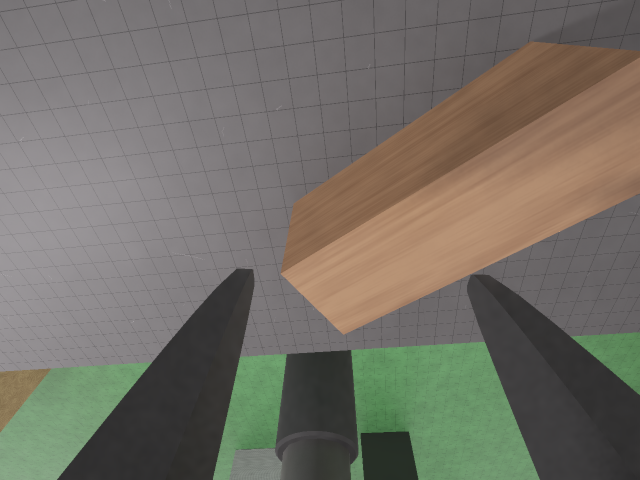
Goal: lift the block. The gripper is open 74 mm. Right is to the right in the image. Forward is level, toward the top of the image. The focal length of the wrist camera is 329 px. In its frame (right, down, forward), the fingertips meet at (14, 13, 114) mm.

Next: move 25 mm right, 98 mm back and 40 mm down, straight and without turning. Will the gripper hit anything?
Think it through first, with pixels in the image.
Path of the gripper's tip: (361, 278) to (385, 360)
Height above the table: 99 mm to 59 mm
Nothing is in the way.
Answer: No

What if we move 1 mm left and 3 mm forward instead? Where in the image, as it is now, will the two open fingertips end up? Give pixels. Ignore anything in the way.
(251, 268) and (469, 273)

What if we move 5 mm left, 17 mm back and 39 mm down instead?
(261, 250) and (418, 254)

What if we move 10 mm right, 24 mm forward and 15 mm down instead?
(284, 194) and (500, 199)

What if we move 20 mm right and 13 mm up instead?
(309, 302) and (547, 308)

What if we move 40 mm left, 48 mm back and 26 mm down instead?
(193, 315) and (343, 319)

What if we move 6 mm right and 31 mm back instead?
(278, 335) and (465, 340)

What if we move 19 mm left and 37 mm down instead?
(226, 221) and (394, 225)
